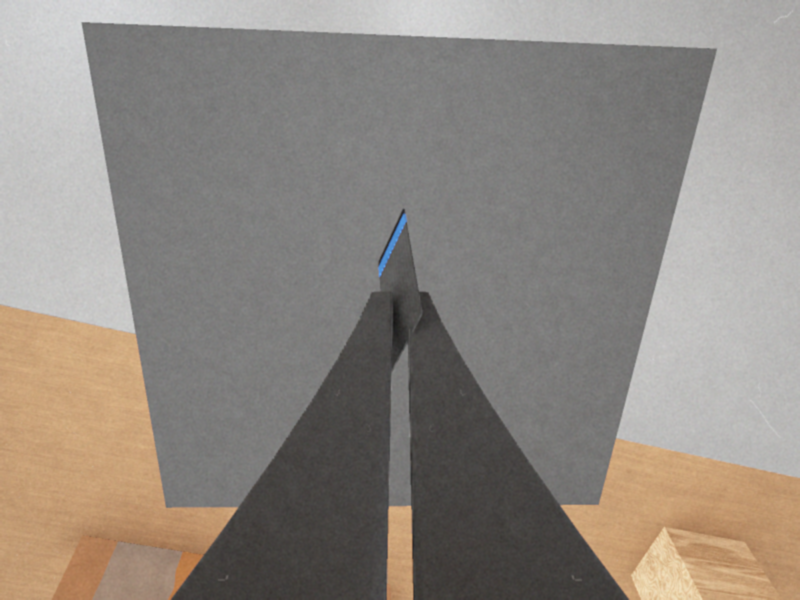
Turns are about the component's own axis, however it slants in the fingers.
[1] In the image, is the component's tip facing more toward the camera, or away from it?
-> away

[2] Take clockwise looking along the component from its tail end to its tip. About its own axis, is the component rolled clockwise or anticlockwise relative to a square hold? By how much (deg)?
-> 24° clockwise

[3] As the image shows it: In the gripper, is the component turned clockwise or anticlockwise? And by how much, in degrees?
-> 24° clockwise

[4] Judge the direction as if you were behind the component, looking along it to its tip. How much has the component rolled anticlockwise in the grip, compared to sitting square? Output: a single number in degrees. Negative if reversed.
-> -24

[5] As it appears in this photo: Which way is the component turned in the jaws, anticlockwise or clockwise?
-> clockwise
